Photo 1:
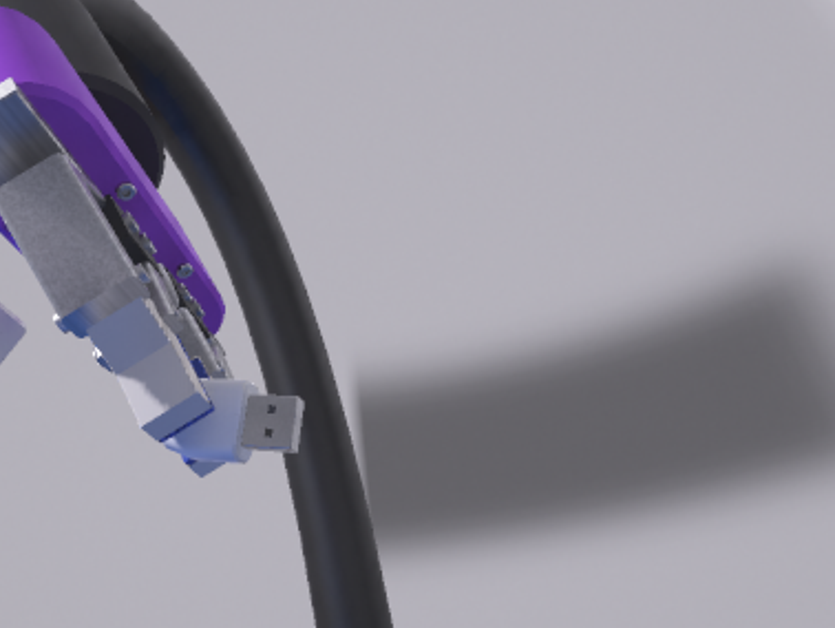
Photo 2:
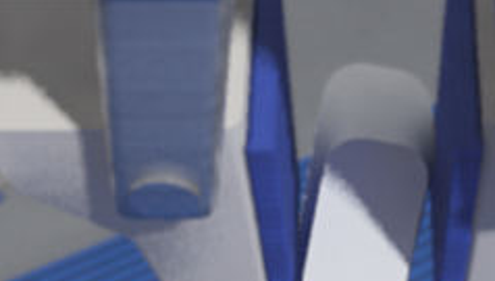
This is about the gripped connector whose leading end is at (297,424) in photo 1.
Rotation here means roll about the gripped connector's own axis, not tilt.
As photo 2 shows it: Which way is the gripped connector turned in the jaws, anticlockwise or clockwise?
clockwise
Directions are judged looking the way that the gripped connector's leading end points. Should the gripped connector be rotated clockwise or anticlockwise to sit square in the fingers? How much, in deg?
anticlockwise, 11 deg
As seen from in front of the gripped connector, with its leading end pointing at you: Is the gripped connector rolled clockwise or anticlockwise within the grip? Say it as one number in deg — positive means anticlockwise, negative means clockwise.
11
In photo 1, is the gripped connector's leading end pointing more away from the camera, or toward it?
toward
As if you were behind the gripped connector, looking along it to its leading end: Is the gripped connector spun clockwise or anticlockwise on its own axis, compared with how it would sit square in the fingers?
clockwise
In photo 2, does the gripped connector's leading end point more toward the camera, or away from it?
away
